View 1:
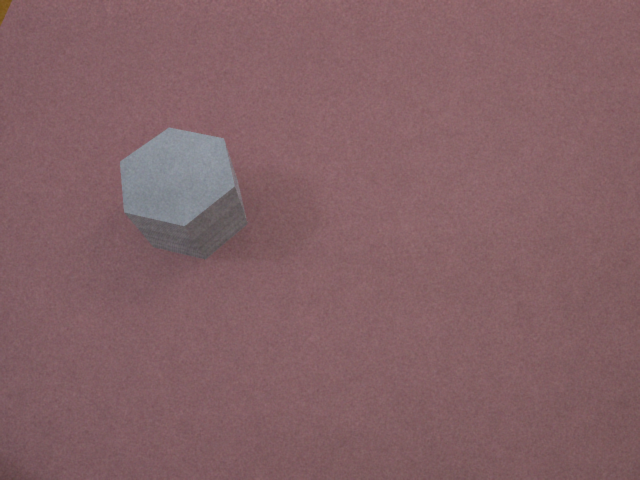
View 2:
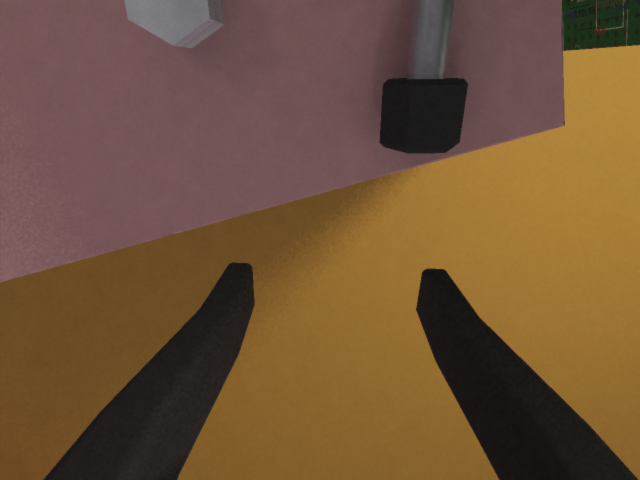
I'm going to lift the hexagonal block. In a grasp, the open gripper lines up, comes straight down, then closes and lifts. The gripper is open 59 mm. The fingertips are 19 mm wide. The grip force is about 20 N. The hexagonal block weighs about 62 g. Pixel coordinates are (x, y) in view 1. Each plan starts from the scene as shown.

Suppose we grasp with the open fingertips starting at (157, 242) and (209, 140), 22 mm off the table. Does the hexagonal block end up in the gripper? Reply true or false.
true

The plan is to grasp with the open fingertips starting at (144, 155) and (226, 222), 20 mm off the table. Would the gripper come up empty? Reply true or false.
false

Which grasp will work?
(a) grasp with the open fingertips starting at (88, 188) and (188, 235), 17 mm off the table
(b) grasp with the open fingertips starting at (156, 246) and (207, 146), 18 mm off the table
(b)
